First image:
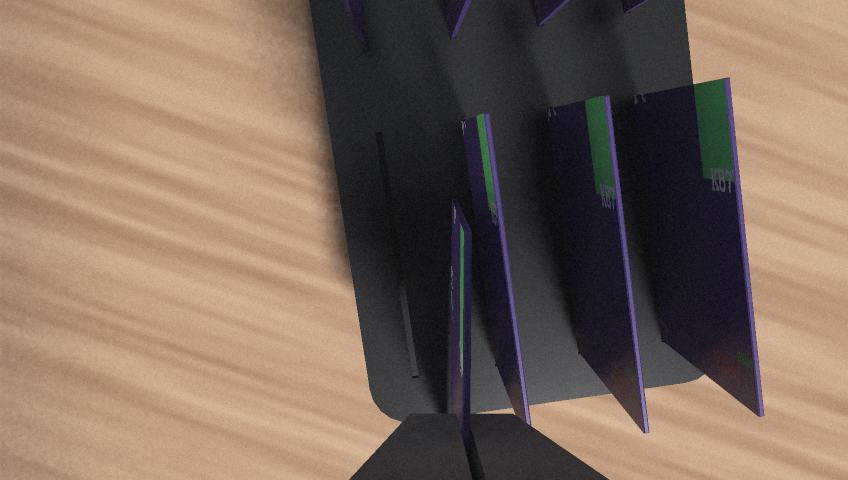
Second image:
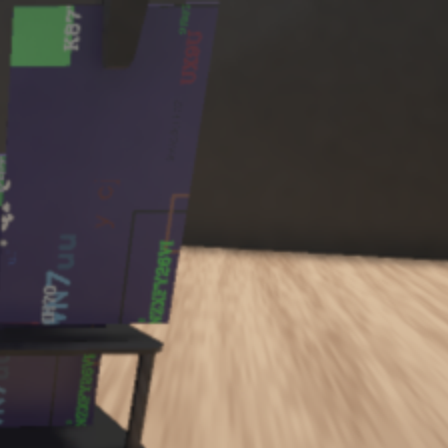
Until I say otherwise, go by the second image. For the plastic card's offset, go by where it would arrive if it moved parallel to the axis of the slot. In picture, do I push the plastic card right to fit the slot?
No

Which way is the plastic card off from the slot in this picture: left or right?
right

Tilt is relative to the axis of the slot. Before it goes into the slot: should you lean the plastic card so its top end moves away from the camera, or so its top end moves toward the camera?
away

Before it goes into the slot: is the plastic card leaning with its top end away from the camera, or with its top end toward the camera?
toward

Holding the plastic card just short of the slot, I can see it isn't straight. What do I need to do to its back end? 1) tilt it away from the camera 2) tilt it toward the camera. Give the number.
1

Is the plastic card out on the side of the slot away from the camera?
Yes
